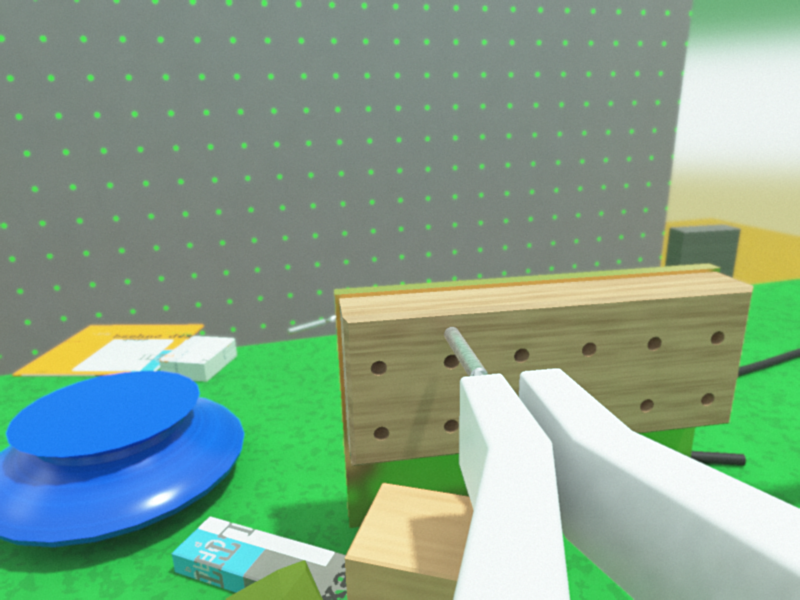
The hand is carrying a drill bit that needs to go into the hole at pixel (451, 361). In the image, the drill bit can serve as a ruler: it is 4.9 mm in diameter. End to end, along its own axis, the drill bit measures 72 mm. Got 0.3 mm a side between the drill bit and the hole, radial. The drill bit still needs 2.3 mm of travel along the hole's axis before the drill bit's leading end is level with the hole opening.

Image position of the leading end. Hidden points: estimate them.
[451, 333]

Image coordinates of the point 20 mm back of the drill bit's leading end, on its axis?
[467, 358]

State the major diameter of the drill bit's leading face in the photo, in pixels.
12

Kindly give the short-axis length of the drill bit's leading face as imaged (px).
11

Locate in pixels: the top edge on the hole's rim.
[451, 354]

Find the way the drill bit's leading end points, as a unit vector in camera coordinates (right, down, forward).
[-0.15, -0.31, 0.94]

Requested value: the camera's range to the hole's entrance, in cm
19.1 cm

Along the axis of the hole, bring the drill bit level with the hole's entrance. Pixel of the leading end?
[449, 331]

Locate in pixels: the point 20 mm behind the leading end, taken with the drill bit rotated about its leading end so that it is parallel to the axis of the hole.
[467, 358]

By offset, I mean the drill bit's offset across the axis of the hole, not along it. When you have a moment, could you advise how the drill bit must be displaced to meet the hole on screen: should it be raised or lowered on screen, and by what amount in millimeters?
Lowered, 11.1 mm

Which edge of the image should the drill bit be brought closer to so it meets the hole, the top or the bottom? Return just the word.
bottom
